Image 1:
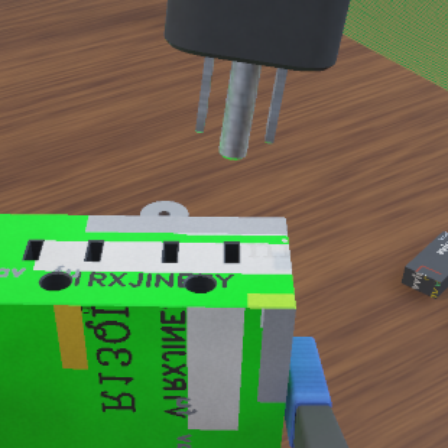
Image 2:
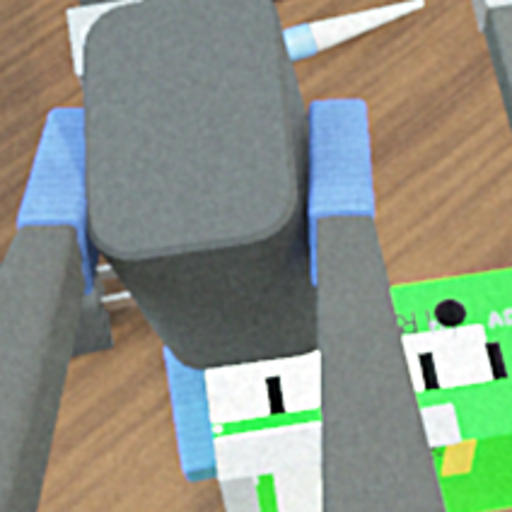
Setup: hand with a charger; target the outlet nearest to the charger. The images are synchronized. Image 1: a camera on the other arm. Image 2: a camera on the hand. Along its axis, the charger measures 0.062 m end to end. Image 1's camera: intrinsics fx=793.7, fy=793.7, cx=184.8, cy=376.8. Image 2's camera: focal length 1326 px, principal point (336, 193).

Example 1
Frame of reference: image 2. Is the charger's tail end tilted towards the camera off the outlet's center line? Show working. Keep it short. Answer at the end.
Tip at (266, 296)
50 mm back along its center line: (204, 159)
If it were straight, that would be at (246, 125)
The difference has a component of 27.6 px towards the camera
At about 6.15 px/mm, that's 27.6 / 6.15 = 4.5 mm
Its tail end leans asin(4.5 / 50) = 5° that way, so its tip points away from the camera
Final answer: Yes
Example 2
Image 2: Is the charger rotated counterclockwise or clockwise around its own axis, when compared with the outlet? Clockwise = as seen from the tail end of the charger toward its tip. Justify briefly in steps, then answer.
Across its tip, its midline runs from (224, 302) to (308, 290)
Matched to the outlet, that would run from (224, 305) to (308, 288)
So it's rolled about 4° clockwise
Final answer: Clockwise
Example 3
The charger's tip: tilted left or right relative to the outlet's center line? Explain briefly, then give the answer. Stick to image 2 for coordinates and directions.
Tip at (266, 296)
50 mm back along its center line: (204, 159)
If it were straight, that would be at (246, 125)
The difference has a component of 43.9 px left
At about 7.47 px/mm, that's 43.9 / 7.47 = 5.9 mm
Its tail end leans asin(5.9 / 50) = 7° that way, so its tip points right
Final answer: Right
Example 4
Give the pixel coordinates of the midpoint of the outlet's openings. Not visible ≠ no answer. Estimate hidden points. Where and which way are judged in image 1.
(200, 266)
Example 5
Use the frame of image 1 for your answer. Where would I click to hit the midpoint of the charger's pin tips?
(233, 143)
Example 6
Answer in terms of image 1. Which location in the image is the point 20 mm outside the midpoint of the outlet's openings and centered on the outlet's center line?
(201, 175)
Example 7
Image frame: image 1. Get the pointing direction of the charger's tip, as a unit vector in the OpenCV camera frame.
[-0.12, 0.78, 0.61]
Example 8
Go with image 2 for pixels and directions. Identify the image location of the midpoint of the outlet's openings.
(305, 364)
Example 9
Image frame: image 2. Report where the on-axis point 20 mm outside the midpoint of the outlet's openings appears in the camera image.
(301, 315)
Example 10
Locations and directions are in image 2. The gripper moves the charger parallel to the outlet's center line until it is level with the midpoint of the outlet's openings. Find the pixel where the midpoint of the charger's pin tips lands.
(274, 364)
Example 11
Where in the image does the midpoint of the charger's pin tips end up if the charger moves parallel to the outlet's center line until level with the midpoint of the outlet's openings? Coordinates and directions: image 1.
(228, 269)
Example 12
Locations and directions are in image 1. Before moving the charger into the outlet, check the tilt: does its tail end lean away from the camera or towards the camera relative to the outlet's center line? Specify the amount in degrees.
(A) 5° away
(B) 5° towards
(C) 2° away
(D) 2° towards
A
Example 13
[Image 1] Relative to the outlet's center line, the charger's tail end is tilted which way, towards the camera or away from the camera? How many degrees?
Away, 5°
